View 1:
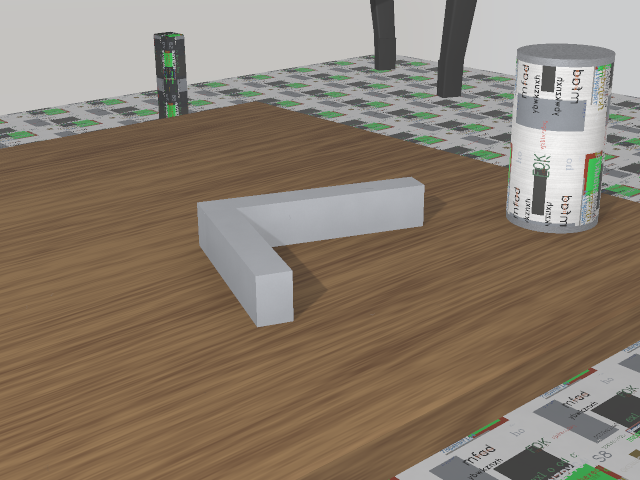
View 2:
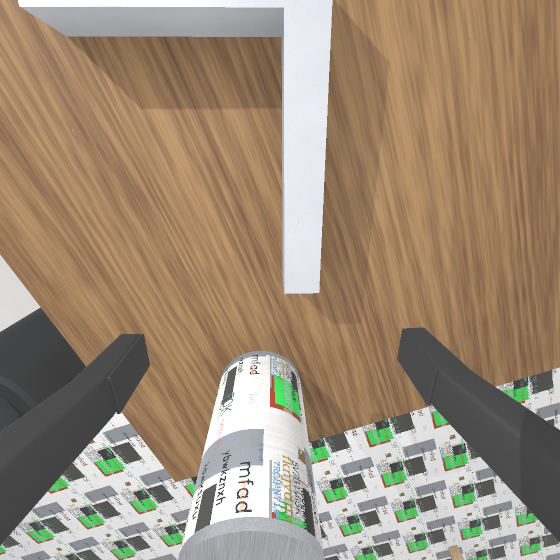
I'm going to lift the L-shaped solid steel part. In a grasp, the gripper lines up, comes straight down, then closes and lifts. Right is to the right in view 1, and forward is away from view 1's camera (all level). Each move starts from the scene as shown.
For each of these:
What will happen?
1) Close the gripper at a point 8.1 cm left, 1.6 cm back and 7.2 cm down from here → The fingers miss it, and close on air.
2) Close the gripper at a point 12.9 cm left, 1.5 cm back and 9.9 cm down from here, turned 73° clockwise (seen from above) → It slips out as the fingers close.
